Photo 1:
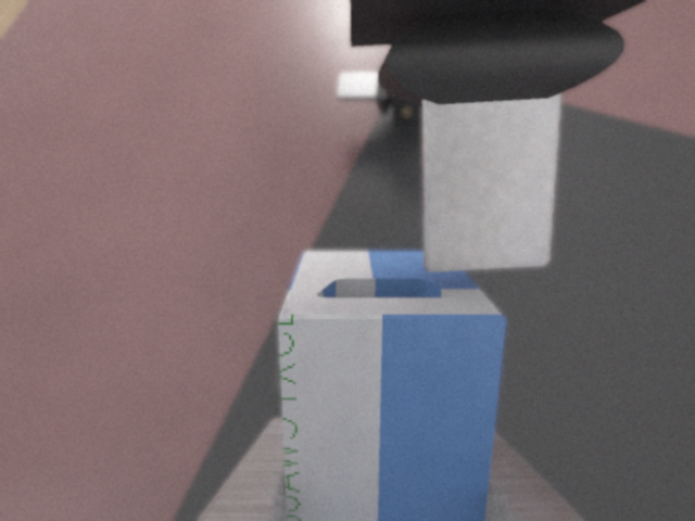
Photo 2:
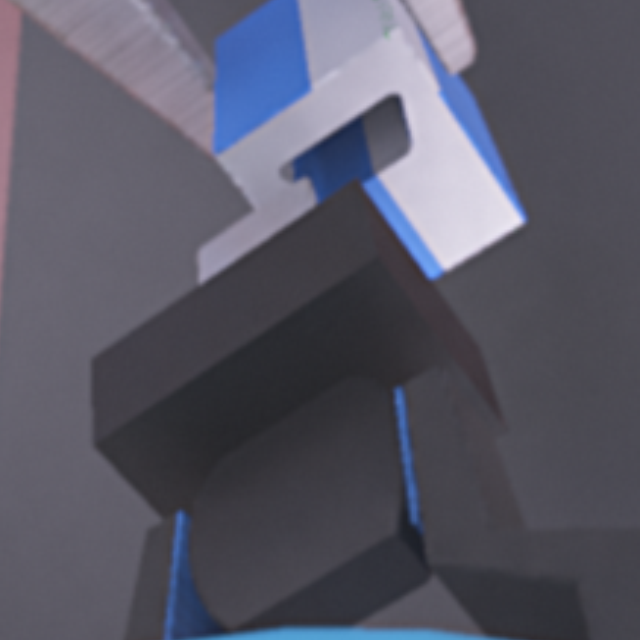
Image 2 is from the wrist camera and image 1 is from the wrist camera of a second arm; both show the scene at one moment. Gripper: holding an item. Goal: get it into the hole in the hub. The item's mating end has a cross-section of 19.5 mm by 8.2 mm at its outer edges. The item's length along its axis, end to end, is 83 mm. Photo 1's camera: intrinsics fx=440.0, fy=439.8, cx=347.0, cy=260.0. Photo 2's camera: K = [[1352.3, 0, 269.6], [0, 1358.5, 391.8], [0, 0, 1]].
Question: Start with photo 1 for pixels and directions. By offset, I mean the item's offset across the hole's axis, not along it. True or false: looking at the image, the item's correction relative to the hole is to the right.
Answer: False

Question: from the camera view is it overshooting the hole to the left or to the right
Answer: to the right

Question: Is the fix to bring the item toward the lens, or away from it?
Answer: Toward the lens, 4.4 mm.

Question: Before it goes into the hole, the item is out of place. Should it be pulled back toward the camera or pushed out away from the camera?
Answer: Pulled back

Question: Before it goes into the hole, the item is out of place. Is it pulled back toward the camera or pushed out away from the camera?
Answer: Pushed out

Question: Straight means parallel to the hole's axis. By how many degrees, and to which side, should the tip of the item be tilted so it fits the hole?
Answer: 3° to the left
